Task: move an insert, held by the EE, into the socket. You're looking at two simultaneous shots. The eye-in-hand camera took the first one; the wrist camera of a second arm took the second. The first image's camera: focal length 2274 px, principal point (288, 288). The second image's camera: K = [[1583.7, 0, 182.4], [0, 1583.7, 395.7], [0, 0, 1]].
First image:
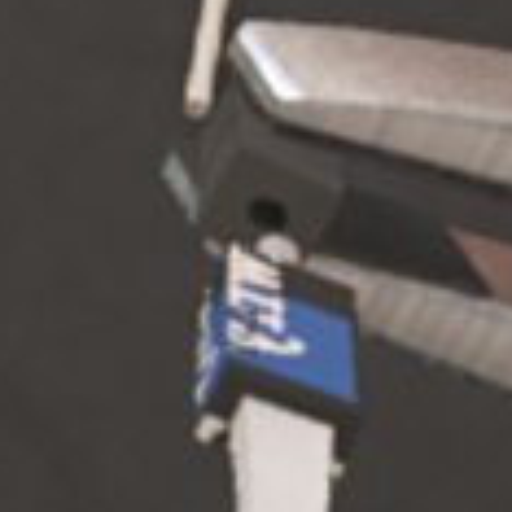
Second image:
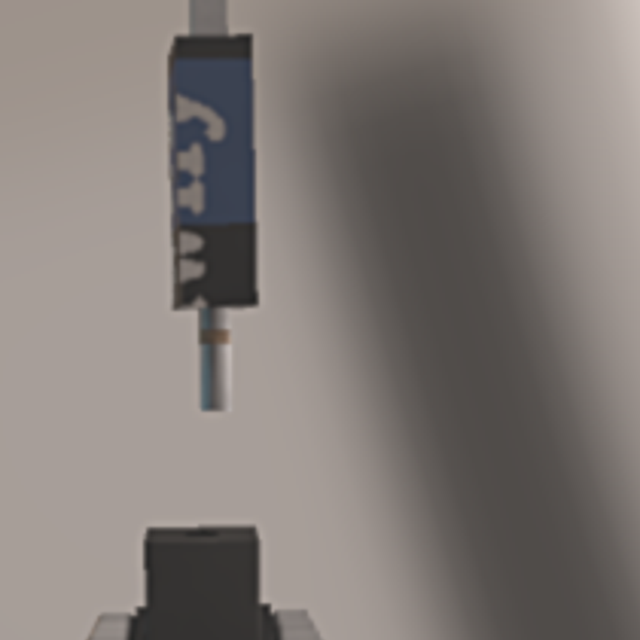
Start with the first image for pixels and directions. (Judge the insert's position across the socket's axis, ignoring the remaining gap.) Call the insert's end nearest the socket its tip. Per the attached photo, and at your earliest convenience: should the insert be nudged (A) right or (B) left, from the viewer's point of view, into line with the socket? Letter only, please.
B
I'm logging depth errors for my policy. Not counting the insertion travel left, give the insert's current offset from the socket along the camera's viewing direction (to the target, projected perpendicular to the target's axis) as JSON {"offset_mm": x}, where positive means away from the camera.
{"offset_mm": -1}
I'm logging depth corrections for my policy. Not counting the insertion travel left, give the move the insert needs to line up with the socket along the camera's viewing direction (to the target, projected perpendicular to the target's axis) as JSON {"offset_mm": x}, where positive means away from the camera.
{"offset_mm": 1}
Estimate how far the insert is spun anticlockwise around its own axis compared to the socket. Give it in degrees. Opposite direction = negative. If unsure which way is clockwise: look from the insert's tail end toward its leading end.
4
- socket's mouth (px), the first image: (267, 214)
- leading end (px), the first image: (277, 251)
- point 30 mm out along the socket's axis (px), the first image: (269, 363)
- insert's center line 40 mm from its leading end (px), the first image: (282, 481)
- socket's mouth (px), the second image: (201, 533)
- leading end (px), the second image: (216, 410)
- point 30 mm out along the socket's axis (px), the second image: (193, 195)
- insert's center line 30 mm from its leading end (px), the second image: (208, 69)
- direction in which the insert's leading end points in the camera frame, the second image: [0.02, 1.00, 0.04]
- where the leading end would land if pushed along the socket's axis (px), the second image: (219, 533)
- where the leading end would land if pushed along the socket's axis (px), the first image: (276, 201)
